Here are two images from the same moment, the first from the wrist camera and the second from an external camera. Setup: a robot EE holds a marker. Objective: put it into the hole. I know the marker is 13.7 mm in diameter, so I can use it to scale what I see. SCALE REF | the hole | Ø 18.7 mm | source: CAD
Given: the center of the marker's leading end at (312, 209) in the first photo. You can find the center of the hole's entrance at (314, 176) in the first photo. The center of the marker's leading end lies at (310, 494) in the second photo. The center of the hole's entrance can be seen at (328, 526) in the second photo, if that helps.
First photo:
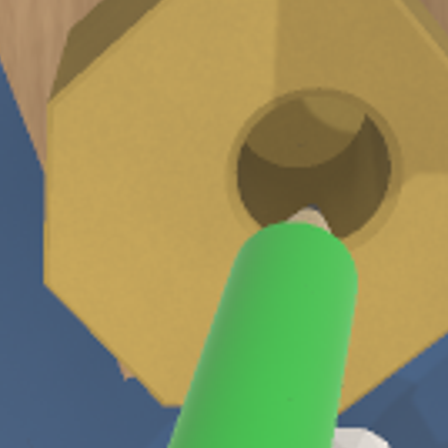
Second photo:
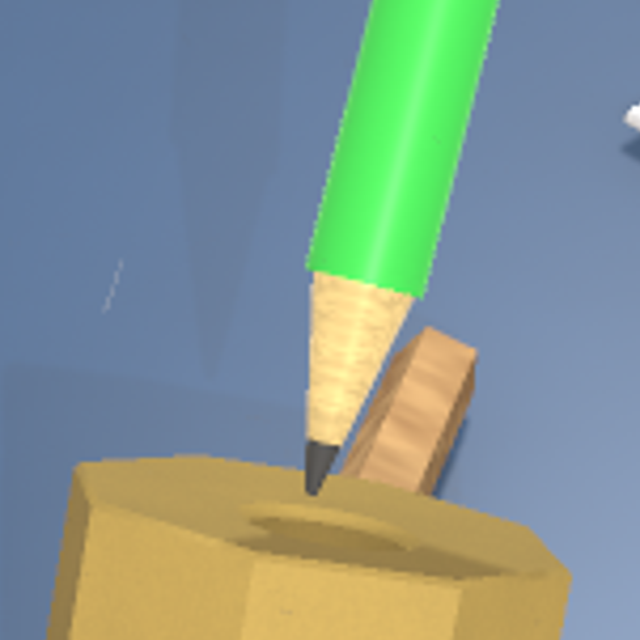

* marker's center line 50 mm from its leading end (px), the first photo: (268, 381)
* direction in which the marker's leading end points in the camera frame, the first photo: [0.17, -0.47, 0.87]
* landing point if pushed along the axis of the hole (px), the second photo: (306, 519)
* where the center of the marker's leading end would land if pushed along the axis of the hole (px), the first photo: (311, 201)
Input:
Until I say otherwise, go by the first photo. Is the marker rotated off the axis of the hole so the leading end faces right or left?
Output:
right
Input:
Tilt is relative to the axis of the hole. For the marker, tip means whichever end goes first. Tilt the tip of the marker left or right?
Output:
Left
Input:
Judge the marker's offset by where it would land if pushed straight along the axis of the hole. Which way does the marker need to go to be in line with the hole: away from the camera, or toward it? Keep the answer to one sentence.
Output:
It needs to go toward the camera.
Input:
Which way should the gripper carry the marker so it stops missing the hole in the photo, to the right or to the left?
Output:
It should carry it to the right.
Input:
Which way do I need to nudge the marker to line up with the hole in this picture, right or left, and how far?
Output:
Right, 1 mm
